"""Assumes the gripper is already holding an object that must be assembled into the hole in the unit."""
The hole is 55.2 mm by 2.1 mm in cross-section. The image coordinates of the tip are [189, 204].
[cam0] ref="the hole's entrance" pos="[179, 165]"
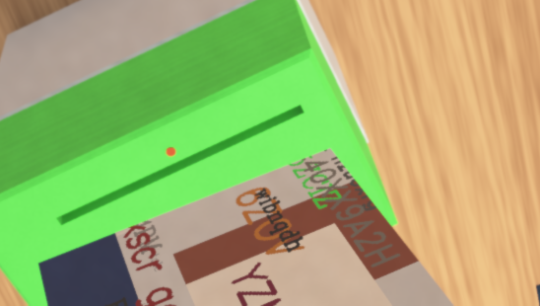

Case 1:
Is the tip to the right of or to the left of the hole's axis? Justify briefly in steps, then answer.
Tip at [189, 204], hole at [179, 165]
Gap along the axis ≈ 28.6 mm
Pushed straight in, it lands at [184, 125]
Its miss has a component of 7.0 px right
Scale that way ≈ 5.01 px/mm
Offset = 7.0 / 5.01 = 1.4 mm
Final answer: right

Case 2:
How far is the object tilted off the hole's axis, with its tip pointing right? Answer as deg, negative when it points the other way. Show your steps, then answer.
Tip at [189, 204]
20 mm back along its center line: [221, 270]
If it were straight, that would be at [194, 275]
The difference has a component of 27.6 px right
At about 6.4 px/mm, that's 27.6 / 6.4 = 4.3 mm
Its back end leans asin(4.3 / 20) = 12° that way, so its tip points left
Final answer: -12

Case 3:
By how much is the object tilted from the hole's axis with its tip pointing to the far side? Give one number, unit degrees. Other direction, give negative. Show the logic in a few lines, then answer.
Tip at [189, 204]
20 mm back along its center line: [221, 270]
If it were straight, that would be at [194, 275]
The difference has a component of 0.8 px to the near side
At about 5.16 px/mm, that's 0.8 / 5.16 = 0.2 mm
Its back end leans asin(0.2 / 20) = 1° that way, so its tip points to the far side
Final answer: 1

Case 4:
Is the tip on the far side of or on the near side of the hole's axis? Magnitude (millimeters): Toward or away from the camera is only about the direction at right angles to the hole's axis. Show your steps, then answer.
Tip at [189, 204], hole at [179, 165]
Gap along the axis ≈ 28.6 mm
Pushed straight in, it lands at [184, 125]
Its miss has a component of 39.8 px to the near side
Scale that way ≈ 4.31 px/mm
Offset = 39.8 / 4.31 = 9.2 mm
Final answer: 9.2 mm to the near side

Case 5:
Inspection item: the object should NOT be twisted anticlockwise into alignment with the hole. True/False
False

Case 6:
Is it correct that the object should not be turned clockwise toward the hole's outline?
Yes
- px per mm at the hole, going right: 5.0
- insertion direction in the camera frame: [-0.15, -0.44, 0.89]
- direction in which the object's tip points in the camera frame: [-0.36, -0.41, 0.84]
